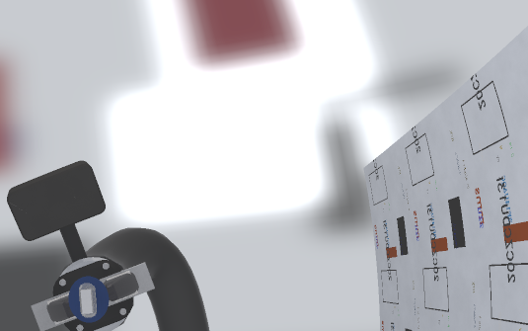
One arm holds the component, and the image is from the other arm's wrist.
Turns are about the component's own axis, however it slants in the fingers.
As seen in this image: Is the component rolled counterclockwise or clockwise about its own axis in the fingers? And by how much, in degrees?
clockwise, 15.9°
